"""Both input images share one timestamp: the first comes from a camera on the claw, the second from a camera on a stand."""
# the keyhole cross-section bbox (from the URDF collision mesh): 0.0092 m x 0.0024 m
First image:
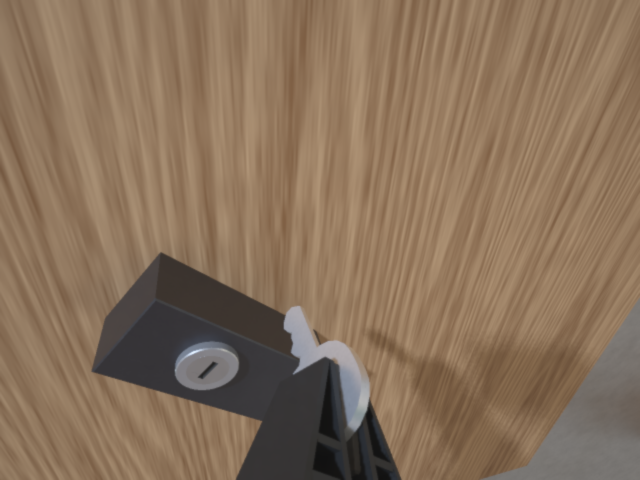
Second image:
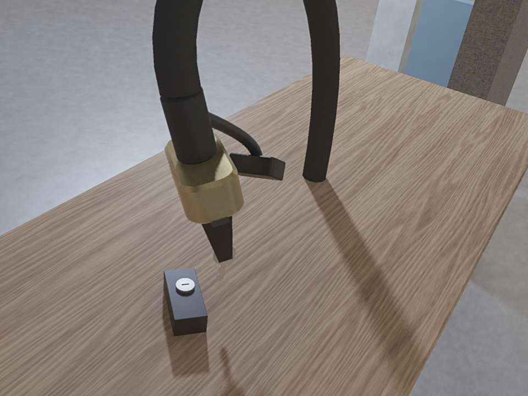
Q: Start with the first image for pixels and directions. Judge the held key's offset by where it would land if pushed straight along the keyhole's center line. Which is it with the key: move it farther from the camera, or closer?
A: Move it farther from the camera, 24.7 mm.
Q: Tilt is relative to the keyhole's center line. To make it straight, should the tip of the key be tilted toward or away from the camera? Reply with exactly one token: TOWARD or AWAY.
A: TOWARD
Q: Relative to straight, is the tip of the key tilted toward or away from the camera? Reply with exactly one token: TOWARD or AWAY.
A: AWAY
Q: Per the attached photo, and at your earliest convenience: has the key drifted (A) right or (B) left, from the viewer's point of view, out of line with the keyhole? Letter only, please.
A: A
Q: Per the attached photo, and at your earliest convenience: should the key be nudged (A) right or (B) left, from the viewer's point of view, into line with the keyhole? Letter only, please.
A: B
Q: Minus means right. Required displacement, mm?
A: 30.2 mm
